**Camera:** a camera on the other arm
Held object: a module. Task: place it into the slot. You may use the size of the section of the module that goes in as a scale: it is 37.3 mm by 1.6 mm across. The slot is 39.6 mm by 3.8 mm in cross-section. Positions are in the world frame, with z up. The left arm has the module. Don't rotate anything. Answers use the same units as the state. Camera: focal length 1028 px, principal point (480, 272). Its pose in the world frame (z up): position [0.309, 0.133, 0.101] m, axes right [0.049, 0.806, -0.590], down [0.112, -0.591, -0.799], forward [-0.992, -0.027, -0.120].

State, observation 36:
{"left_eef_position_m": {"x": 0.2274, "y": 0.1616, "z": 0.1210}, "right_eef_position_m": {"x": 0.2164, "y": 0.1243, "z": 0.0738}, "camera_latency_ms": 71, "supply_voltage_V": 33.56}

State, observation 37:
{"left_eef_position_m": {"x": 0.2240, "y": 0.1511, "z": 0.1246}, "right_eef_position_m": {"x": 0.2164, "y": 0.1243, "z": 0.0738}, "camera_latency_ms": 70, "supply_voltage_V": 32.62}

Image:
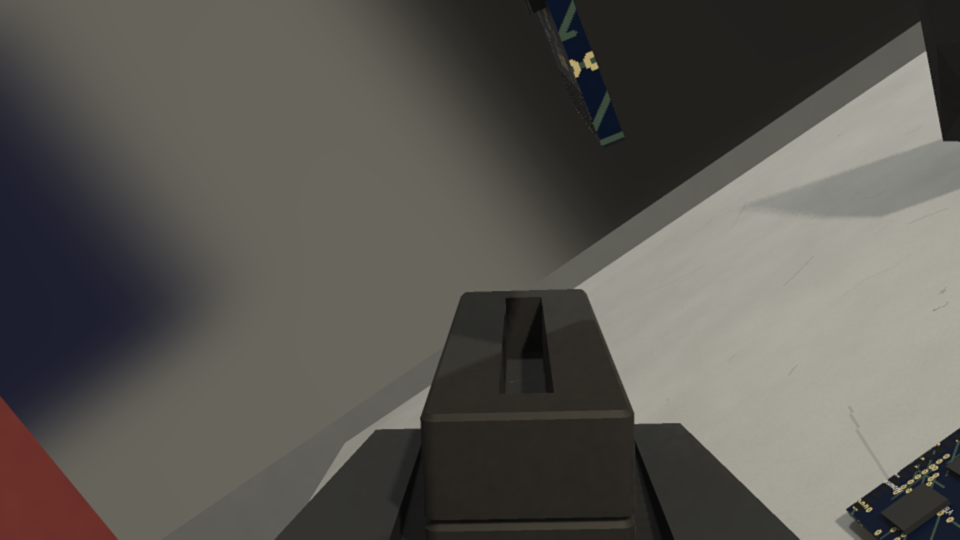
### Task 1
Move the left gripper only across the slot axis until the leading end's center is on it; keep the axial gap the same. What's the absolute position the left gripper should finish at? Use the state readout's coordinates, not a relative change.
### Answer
{"x": 0.2229, "y": 0.1459, "z": 0.1282}
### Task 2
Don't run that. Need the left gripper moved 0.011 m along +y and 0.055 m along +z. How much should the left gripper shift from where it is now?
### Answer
{"x": 0.0000, "y": 0.0110, "z": 0.0550}
